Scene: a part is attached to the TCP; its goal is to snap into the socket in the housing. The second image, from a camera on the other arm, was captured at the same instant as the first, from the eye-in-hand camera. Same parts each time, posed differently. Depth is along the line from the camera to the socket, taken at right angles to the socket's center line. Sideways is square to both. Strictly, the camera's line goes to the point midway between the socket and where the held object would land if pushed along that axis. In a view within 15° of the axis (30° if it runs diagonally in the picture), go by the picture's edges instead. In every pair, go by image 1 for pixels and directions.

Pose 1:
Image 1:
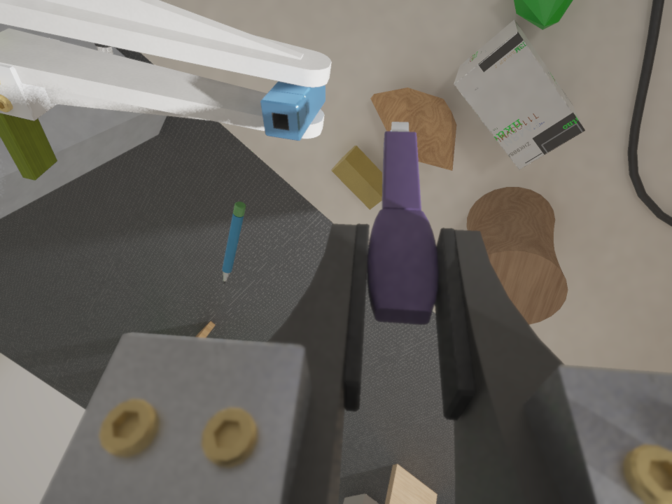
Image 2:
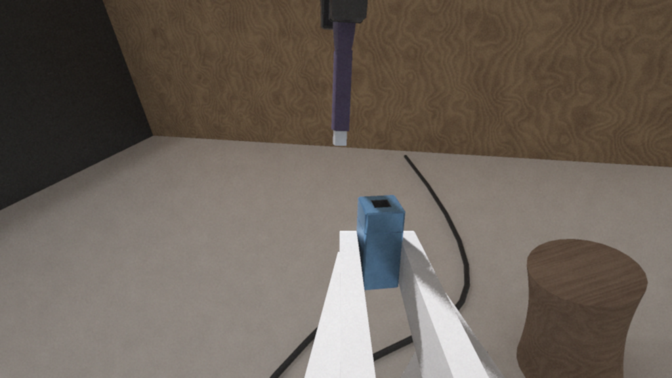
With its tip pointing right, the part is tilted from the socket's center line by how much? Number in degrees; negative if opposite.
-11

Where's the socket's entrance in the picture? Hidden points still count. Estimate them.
(280, 121)

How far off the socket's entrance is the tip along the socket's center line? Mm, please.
5.8 mm

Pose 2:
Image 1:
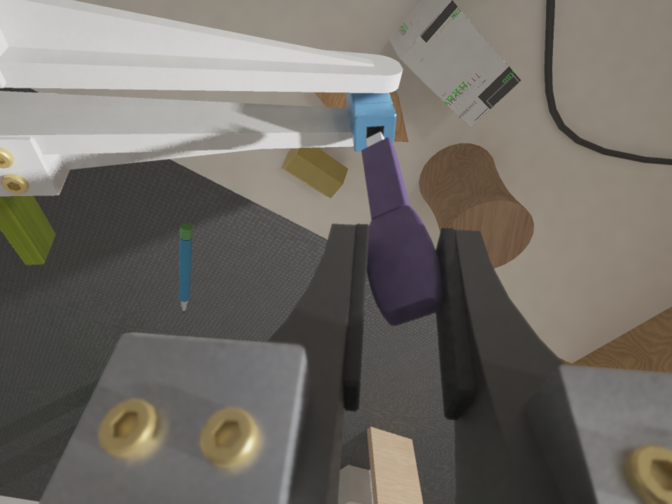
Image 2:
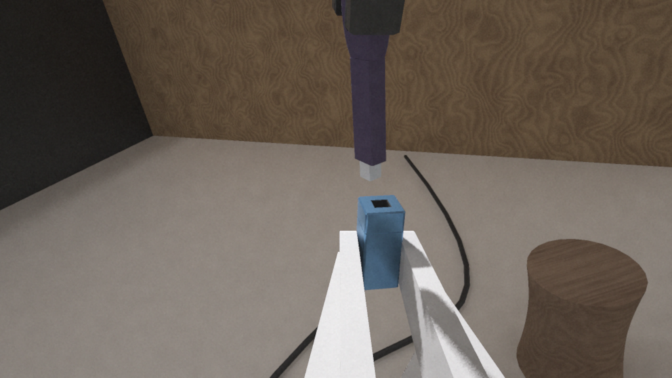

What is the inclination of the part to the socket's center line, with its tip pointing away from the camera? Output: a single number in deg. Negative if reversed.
5

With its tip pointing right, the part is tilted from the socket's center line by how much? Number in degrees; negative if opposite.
1

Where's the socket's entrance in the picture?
(374, 134)

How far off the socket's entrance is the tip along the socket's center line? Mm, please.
8.1 mm

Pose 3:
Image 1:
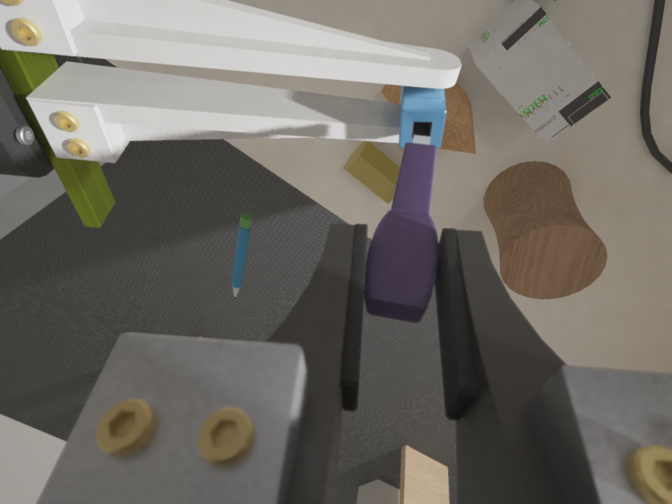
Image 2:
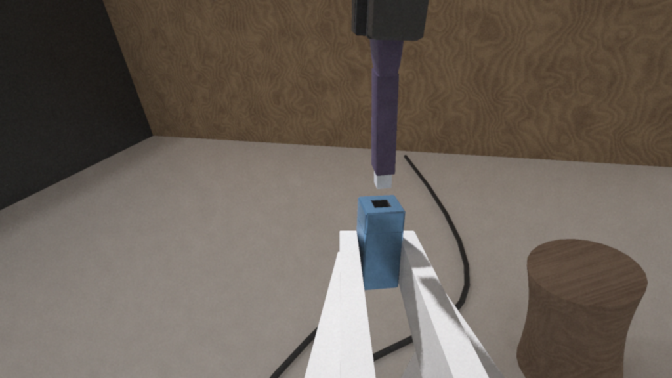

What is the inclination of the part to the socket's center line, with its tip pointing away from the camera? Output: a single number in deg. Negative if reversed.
5

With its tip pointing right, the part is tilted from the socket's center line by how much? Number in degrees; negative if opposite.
5

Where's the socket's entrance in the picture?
(421, 130)

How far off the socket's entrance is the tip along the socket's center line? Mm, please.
5.4 mm

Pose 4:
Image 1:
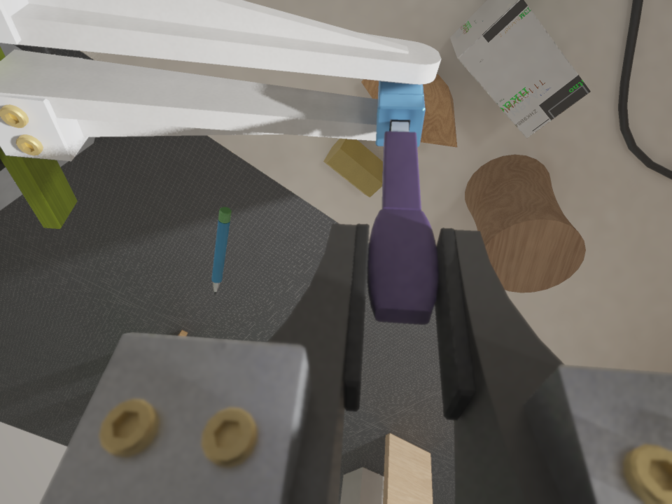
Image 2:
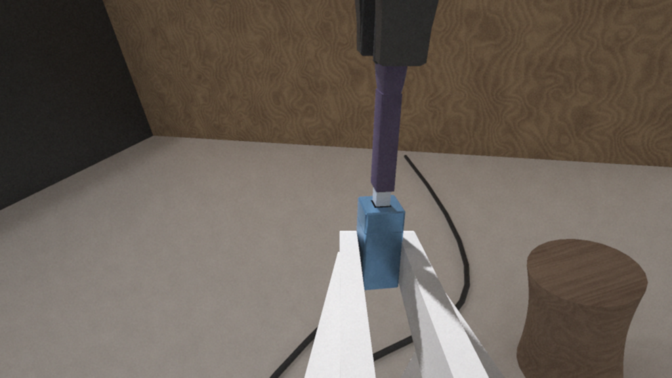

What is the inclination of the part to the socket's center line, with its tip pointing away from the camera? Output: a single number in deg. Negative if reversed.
0

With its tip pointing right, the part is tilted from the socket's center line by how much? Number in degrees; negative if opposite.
0

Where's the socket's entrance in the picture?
(399, 128)

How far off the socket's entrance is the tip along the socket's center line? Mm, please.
0.2 mm

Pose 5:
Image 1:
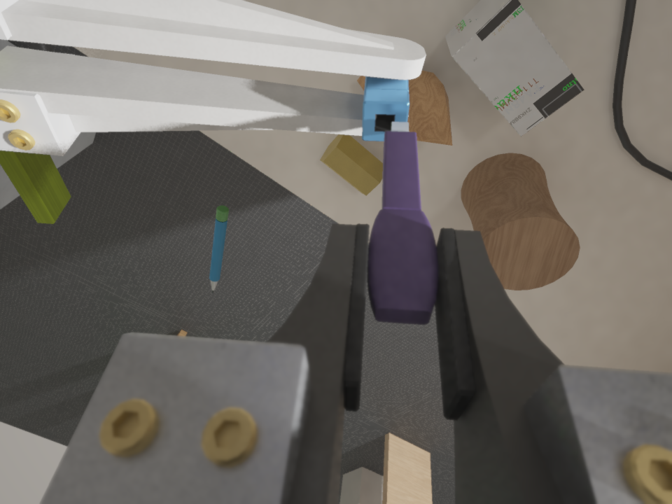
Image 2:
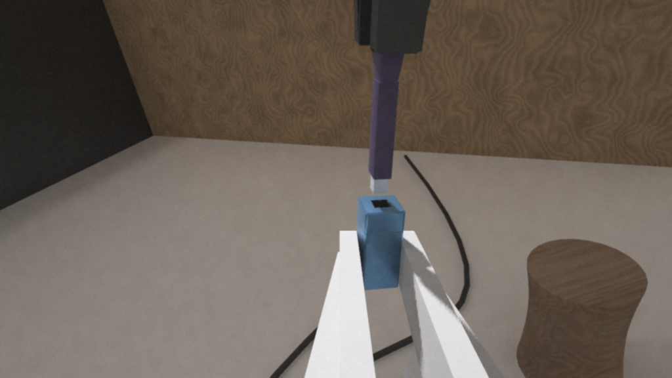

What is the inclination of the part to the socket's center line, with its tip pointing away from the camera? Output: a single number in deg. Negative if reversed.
0

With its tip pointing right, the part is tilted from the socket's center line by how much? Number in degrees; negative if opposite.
0

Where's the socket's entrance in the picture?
(384, 123)

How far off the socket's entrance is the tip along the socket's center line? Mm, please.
2.2 mm
